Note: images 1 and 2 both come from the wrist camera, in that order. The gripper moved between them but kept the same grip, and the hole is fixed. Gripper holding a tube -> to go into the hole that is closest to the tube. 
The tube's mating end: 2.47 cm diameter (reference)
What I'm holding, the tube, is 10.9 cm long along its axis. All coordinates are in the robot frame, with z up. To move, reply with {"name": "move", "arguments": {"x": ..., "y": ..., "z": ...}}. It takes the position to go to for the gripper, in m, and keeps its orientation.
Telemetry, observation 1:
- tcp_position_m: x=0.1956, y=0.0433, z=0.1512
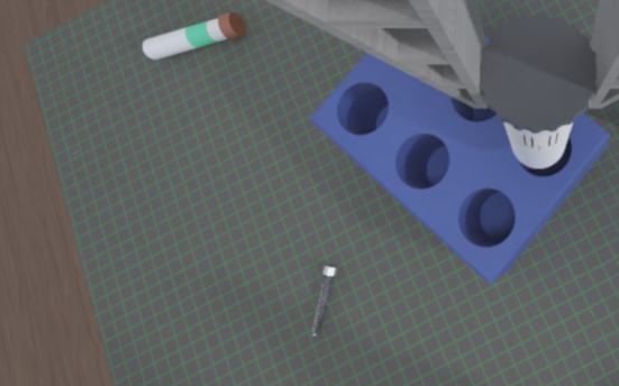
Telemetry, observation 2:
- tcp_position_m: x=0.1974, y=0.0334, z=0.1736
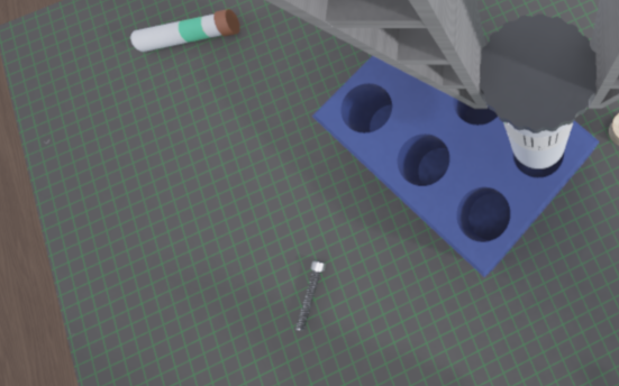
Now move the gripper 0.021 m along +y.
{"name": "move", "arguments": {"x": 0.1974, "y": 0.0544, "z": 0.1736}}
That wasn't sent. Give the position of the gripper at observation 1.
x=0.1956, y=0.0433, z=0.1512
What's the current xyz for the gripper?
x=0.1974, y=0.0334, z=0.1736
